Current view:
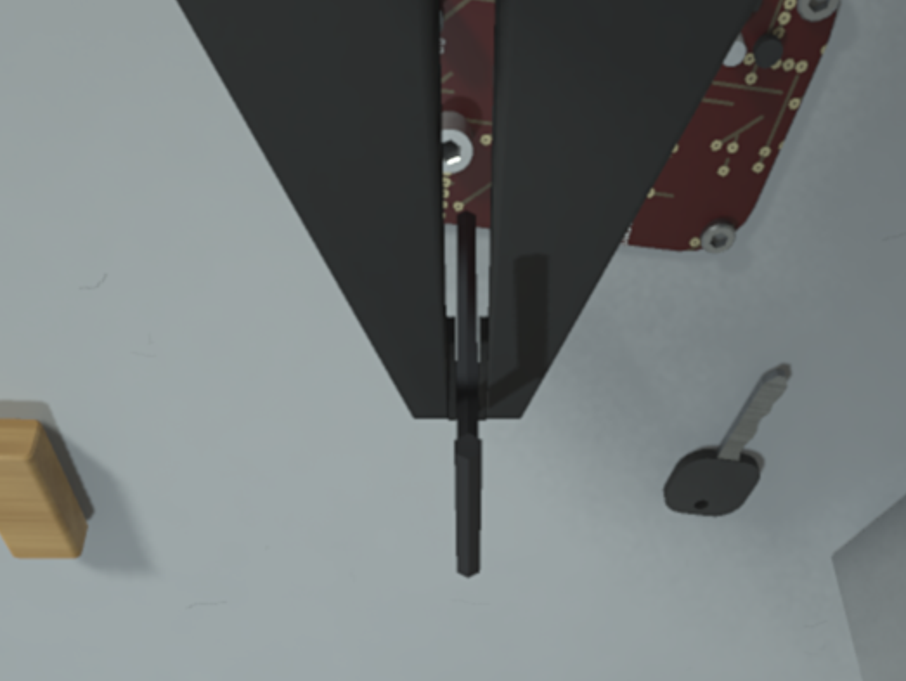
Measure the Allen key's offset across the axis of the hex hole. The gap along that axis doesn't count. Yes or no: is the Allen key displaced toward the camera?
Yes
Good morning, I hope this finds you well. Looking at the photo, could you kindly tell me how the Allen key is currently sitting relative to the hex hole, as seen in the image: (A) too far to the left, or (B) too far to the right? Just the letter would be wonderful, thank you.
B
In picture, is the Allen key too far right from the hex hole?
Yes
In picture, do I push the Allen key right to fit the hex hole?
No
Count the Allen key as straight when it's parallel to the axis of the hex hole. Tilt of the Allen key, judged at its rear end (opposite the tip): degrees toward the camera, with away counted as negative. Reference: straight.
-3.1°
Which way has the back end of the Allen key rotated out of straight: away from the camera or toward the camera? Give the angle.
Away from the camera, 3.1°
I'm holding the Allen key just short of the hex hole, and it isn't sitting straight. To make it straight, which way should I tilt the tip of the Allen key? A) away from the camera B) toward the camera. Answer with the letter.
A
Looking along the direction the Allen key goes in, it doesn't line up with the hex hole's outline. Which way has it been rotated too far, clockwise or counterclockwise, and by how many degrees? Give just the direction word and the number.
counterclockwise 8.4
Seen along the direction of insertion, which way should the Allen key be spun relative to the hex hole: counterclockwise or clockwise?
It should be spun clockwise.
